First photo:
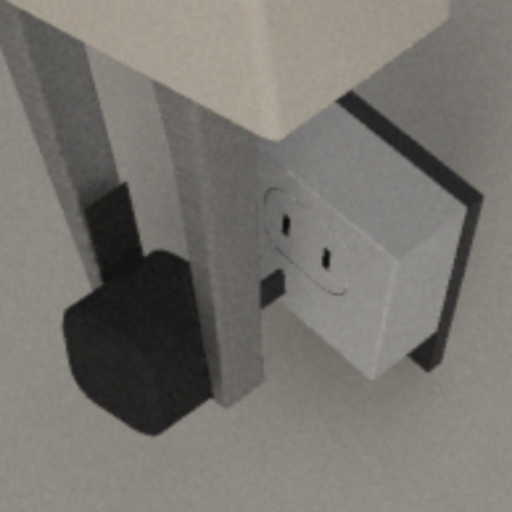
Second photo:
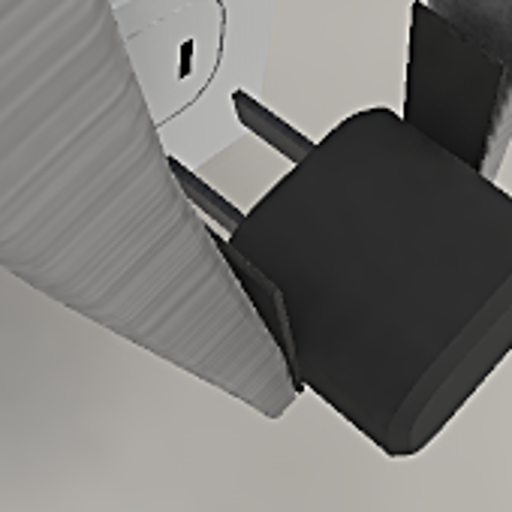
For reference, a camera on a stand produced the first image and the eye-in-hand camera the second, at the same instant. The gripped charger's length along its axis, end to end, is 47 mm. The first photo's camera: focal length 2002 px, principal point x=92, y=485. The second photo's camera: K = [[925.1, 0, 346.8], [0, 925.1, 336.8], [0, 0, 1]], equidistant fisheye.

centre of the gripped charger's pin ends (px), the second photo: x=203, y=135
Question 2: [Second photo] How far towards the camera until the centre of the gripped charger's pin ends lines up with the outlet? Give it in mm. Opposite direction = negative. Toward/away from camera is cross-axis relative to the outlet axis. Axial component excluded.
-0.5
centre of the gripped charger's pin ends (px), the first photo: x=263, y=268
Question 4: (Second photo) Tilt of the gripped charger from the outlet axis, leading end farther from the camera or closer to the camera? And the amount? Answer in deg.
4° farther
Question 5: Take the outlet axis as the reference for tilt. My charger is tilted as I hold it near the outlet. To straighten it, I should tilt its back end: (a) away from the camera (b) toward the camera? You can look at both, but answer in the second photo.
a
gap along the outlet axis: 11.9 mm
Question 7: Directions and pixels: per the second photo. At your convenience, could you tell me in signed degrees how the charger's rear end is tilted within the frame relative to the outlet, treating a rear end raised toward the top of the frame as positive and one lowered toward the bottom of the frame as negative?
+2°
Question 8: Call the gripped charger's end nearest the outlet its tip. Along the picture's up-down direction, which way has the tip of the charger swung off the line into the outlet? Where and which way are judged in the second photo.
Downward
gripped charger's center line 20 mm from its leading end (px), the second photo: x=315, y=223
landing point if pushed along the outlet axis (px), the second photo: x=144, y=86
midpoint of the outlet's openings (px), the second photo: x=151, y=80
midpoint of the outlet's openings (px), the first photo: x=306, y=242
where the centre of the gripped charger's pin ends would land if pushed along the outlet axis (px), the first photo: x=301, y=239
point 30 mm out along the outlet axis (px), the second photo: x=310, y=213
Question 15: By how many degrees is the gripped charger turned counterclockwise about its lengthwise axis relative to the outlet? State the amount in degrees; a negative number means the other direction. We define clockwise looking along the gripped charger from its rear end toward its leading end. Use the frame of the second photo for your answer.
+16
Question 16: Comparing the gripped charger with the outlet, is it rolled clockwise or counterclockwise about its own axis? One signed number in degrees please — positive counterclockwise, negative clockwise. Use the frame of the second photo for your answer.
+16
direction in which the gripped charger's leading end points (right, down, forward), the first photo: [0.75, -0.53, 0.39]
